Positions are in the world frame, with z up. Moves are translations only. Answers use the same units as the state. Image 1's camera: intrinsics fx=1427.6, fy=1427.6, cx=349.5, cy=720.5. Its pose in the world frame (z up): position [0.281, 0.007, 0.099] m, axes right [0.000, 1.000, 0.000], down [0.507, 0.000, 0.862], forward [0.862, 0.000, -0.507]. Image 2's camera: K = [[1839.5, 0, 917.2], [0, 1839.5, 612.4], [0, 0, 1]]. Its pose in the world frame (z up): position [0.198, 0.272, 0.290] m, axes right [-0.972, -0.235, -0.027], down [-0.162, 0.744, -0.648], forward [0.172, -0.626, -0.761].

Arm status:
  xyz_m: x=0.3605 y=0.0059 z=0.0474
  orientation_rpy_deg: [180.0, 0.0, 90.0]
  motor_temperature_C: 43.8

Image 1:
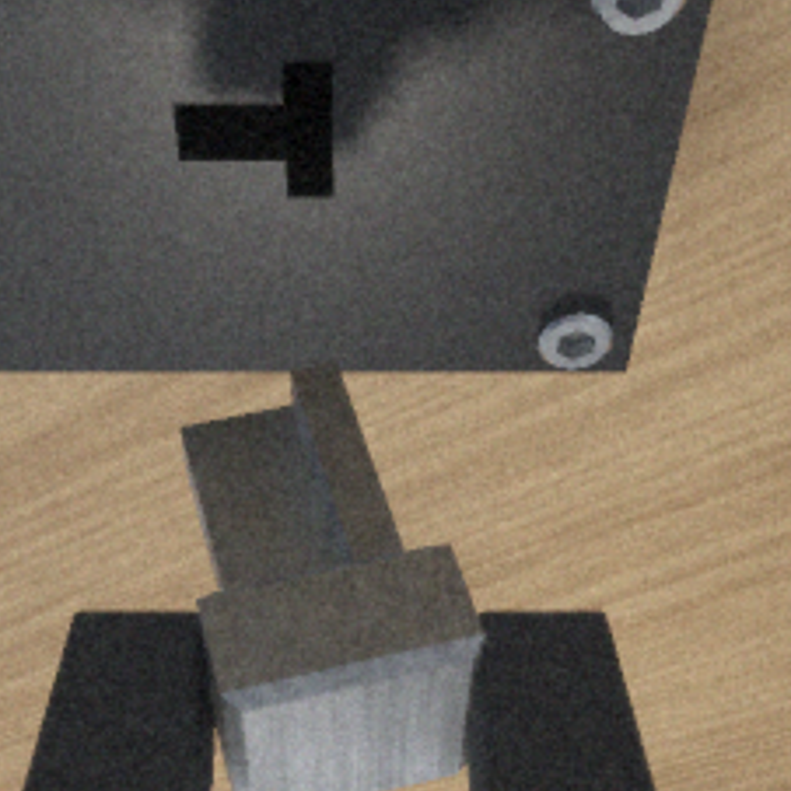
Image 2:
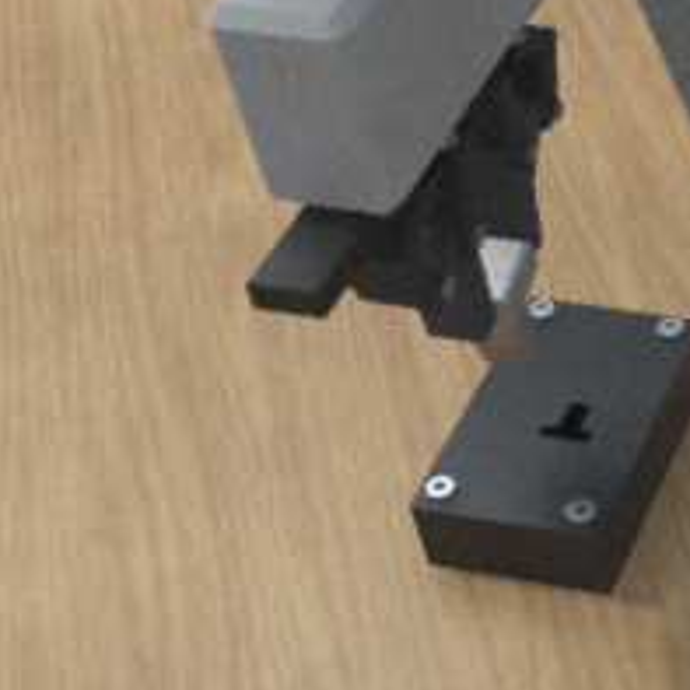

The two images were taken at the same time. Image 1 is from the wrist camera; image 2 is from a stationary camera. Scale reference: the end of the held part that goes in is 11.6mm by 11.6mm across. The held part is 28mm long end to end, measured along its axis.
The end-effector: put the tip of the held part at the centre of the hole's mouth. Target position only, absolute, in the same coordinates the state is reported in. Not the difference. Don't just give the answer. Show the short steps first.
Now at x=0.3605 y=0.0059 z=0.0474
Move by x=-0.0085 y=-0.0006 z=-0.0222
x: 0.3605 - 0.0085 = 0.3520
y: 0.0059 - 0.0006 = 0.0053
z: 0.0474 - 0.0222 = 0.0252
Answer: x=0.3520 y=0.0053 z=0.0252
